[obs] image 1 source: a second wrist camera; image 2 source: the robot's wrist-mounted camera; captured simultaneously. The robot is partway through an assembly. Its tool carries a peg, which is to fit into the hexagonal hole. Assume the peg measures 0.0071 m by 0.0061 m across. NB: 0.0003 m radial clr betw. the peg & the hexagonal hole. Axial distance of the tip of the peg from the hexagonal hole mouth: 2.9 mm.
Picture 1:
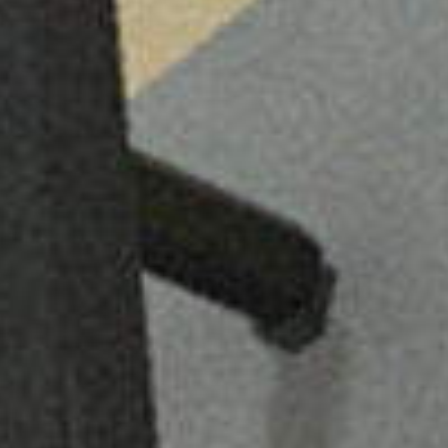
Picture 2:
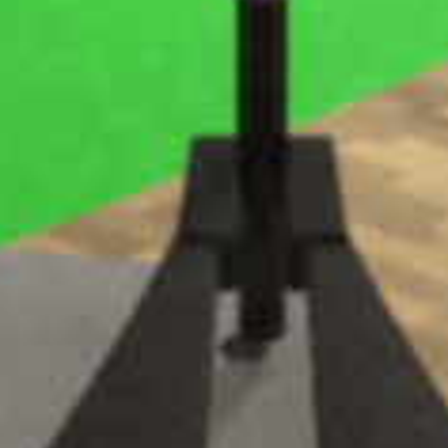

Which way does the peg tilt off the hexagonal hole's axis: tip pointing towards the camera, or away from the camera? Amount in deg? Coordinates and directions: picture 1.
towards, 5°
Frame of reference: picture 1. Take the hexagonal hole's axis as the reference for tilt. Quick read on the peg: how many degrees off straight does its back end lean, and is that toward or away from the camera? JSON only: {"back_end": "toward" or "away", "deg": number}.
{"back_end": "away", "deg": 5}
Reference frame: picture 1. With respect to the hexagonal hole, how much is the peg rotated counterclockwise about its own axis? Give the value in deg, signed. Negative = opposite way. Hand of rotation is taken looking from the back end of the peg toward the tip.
0
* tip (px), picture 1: [288, 277]
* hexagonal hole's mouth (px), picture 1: [290, 305]
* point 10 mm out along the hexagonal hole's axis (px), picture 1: [176, 252]
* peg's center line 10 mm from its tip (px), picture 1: [162, 220]
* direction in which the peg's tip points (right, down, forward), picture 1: [0.83, 0.37, 0.41]
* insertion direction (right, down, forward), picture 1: [0.79, 0.36, 0.49]
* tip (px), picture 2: [261, 334]
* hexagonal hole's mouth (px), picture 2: [243, 348]
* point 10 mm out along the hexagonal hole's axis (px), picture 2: [247, 287]
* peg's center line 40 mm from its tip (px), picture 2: [261, 64]
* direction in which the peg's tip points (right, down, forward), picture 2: [0.00, 0.99, 0.16]
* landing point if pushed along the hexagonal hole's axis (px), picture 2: [260, 350]
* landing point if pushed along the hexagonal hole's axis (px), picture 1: [320, 292]
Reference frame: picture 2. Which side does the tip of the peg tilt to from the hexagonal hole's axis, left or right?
right
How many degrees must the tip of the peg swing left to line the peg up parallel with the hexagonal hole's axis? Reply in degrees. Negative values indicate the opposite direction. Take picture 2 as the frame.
4
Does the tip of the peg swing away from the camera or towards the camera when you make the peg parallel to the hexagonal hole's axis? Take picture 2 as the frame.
away
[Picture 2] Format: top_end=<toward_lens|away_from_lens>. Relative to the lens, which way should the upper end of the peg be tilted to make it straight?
top_end=toward_lens
